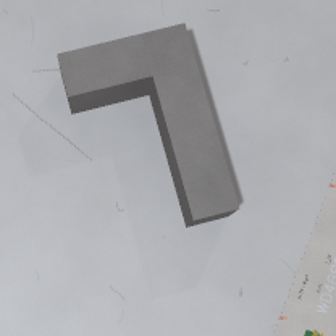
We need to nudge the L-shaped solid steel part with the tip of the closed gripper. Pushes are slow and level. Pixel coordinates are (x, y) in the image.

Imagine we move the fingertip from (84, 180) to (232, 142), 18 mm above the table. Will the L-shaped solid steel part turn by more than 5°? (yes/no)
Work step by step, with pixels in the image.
In the image, it goes mostly right.
The center of mass is at (160, 111).
The push's line passes below the center of mass.
Pushing right, below the center of mass, turns it counterclockwise.
Answer: yes
